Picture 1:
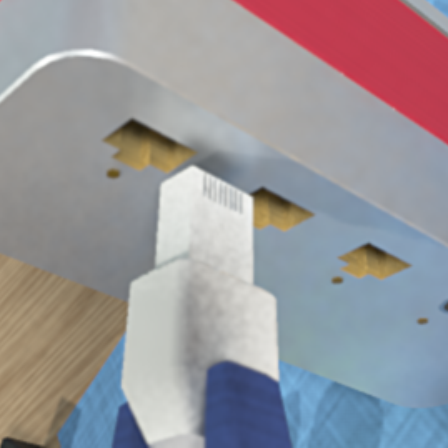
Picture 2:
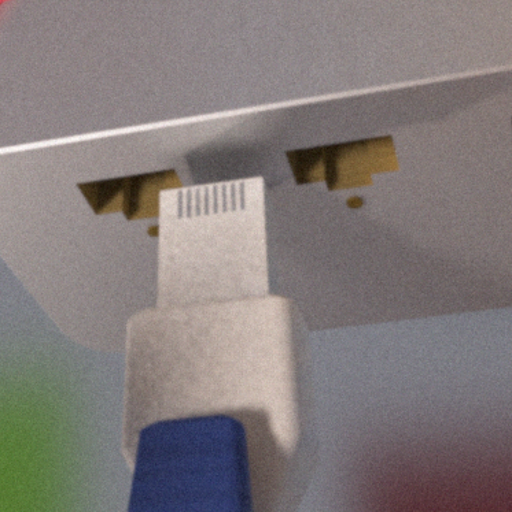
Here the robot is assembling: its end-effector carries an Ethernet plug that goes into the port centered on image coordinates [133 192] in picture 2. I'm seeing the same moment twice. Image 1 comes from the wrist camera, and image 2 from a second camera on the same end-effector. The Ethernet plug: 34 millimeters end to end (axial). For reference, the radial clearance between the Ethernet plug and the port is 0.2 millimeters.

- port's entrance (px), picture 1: (150, 146)
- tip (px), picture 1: (207, 189)
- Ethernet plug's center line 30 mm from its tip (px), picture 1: (200, 409)
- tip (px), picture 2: (217, 197)
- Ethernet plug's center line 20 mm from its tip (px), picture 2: (220, 371)
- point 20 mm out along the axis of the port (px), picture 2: (123, 355)
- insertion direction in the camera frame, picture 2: [0.00, -0.73, 0.69]
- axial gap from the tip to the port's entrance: 0.003 m
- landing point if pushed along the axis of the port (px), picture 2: (217, 177)
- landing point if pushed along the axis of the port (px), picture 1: (206, 173)
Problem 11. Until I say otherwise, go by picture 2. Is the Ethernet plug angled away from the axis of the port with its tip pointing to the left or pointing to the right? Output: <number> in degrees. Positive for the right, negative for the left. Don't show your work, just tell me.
-1
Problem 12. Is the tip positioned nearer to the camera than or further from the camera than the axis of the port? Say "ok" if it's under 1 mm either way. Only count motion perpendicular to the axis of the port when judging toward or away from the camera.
nearer
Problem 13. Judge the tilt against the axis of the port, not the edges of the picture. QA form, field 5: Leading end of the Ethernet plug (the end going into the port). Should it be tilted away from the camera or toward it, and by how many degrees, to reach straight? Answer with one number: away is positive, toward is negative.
3°
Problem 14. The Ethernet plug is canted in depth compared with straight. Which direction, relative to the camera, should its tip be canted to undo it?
Away from the camera
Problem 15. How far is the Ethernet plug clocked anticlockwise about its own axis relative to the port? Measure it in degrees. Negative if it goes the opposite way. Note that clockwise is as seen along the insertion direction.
-1
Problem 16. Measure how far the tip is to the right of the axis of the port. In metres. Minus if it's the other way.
0.010
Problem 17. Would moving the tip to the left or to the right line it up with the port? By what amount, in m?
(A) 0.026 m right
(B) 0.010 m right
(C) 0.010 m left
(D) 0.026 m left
C
